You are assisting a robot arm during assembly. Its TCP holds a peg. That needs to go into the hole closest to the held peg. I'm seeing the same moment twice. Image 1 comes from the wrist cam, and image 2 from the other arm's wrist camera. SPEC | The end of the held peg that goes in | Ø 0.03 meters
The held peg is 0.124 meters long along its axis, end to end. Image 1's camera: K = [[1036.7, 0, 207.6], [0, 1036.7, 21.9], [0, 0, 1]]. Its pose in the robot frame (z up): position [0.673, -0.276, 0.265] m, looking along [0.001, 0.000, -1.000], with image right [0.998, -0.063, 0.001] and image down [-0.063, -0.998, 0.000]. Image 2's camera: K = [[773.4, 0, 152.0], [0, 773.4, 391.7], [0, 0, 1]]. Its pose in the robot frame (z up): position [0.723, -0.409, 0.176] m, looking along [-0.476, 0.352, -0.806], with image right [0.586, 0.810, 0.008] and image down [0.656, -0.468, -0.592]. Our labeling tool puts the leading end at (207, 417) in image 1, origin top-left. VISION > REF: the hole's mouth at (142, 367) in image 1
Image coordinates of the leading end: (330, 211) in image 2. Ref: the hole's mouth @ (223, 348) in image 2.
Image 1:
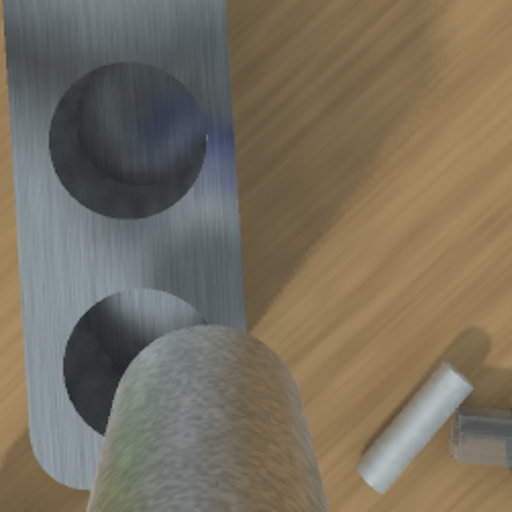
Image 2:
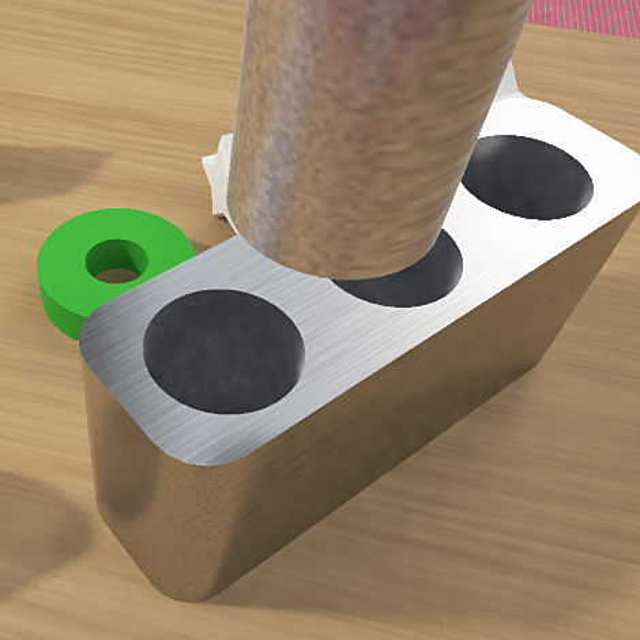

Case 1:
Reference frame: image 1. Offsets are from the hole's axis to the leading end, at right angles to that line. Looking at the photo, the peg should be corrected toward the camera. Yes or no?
No
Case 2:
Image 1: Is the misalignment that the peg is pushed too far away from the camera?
No
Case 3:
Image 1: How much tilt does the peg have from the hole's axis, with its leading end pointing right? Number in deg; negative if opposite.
0
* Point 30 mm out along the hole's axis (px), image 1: (130, 427)
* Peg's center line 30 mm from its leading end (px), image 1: (207, 506)
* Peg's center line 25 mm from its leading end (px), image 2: (372, 43)
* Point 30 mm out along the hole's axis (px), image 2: (239, 227)
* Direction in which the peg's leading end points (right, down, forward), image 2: [-0.01, 0.59, 0.81]
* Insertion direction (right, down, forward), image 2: [-0.01, 0.59, 0.81]
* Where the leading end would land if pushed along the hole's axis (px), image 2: (288, 381)
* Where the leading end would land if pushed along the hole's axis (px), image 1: (207, 339)
